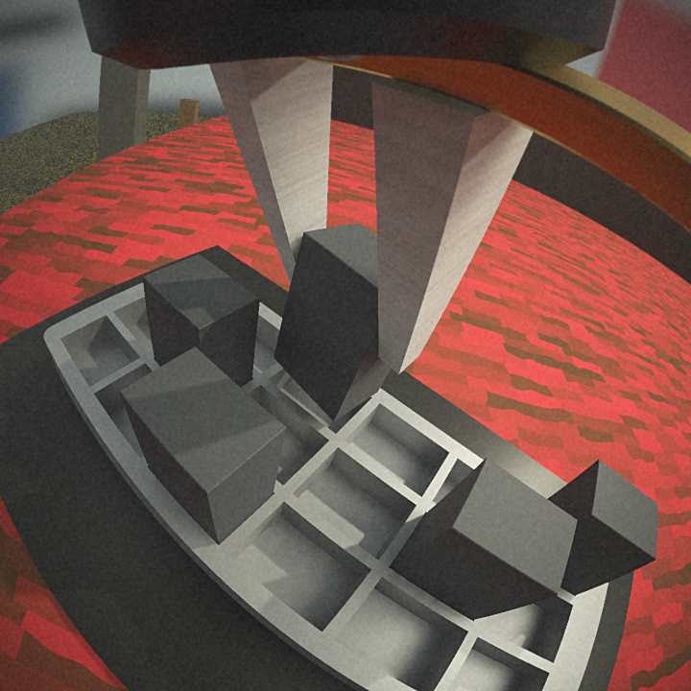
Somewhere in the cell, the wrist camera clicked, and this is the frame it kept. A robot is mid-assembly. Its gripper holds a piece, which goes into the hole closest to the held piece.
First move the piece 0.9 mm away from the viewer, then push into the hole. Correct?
Not yet. Tilt the piece's tail end 3° to the left, pivoting on its tip. Roll it 8° anticlockwise, as seen from its tail end. Then make that move, and slide it straight in.
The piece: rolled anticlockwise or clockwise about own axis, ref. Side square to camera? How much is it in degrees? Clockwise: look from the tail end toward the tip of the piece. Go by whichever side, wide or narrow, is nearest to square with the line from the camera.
clockwise, 31°
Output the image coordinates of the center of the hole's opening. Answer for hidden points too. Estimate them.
(320, 389)
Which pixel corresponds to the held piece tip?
(325, 375)
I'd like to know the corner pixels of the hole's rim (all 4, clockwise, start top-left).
(267, 379), (308, 351), (372, 397), (336, 434)
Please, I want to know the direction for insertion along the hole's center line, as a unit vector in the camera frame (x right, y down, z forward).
[-0.24, 0.71, 0.66]
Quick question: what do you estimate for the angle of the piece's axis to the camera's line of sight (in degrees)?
43°
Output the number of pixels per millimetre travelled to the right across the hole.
2.9
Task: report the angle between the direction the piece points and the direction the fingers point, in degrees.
22°
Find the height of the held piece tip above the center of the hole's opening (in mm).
8.1 mm
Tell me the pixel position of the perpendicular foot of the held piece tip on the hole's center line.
(325, 373)
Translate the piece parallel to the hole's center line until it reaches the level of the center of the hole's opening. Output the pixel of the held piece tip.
(321, 391)
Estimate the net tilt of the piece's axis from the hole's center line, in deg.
3°
